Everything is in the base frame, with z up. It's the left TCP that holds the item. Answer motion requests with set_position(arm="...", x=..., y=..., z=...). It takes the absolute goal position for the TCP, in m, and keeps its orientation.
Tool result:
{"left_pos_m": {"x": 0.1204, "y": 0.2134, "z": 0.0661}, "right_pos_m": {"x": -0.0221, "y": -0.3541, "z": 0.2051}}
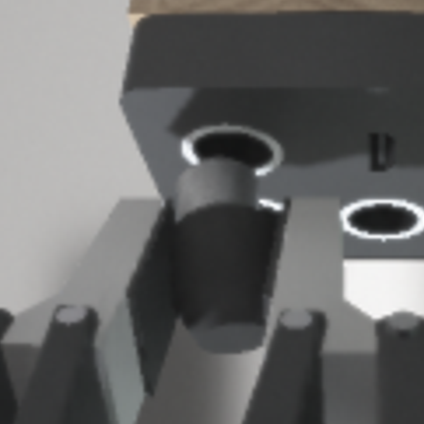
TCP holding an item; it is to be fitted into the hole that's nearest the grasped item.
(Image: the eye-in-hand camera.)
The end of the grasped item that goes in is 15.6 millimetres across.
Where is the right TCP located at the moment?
{"x": -0.0221, "y": -0.3541, "z": 0.2051}
